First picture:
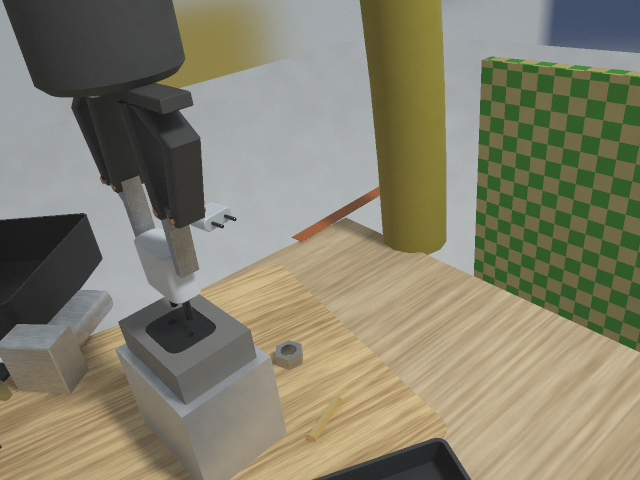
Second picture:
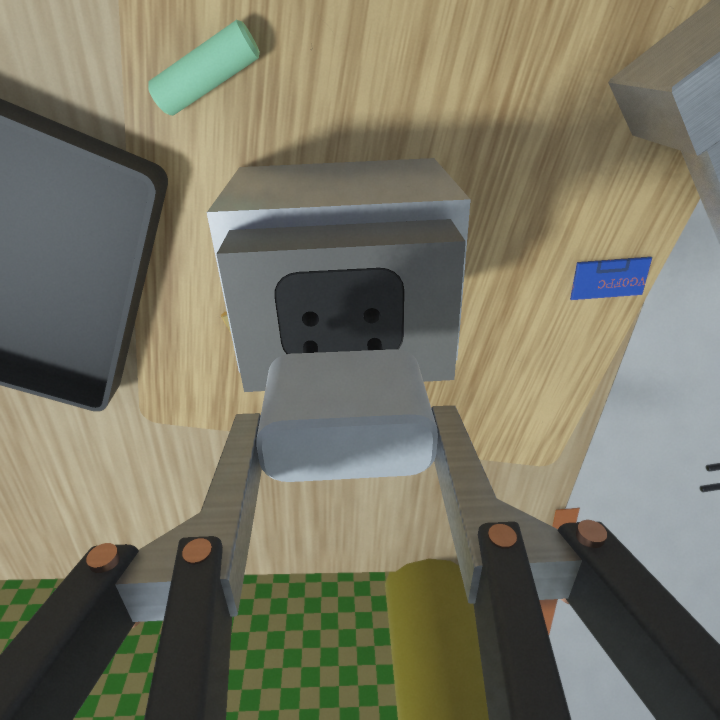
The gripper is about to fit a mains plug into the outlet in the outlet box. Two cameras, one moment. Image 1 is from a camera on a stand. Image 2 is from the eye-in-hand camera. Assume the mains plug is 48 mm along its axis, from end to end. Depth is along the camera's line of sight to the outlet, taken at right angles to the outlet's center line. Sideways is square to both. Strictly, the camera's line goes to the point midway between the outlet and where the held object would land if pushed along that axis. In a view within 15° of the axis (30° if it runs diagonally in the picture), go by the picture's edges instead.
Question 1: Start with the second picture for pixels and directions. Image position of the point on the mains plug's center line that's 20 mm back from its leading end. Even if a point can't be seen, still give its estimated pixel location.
(344, 382)

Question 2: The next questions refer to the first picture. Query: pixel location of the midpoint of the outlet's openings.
(180, 328)

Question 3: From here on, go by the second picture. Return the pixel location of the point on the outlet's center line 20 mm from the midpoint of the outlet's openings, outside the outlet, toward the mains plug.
(342, 351)

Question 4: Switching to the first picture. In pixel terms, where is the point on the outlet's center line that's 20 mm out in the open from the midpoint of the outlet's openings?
(171, 300)

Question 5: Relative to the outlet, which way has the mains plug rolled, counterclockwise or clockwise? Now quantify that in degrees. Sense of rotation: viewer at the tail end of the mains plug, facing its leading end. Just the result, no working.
1° clockwise

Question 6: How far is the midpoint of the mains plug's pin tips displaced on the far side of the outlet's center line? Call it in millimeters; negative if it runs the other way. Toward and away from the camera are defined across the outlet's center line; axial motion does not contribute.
1

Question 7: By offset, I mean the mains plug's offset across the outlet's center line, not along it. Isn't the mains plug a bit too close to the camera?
No

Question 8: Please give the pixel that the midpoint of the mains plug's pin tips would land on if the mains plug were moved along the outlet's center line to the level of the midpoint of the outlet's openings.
(186, 324)

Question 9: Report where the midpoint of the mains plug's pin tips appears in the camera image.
(182, 311)

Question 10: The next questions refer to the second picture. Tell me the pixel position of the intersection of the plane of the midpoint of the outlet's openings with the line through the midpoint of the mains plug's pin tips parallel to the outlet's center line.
(341, 329)

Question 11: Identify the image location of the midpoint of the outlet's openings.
(341, 317)

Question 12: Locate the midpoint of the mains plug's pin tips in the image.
(342, 344)

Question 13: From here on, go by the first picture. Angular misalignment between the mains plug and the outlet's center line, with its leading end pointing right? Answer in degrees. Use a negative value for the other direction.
1

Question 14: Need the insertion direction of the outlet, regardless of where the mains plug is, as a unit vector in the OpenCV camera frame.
[0.11, 0.86, 0.50]

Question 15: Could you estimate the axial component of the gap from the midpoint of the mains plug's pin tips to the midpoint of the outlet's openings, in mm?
9

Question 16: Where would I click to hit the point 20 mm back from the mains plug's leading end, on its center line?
(173, 283)
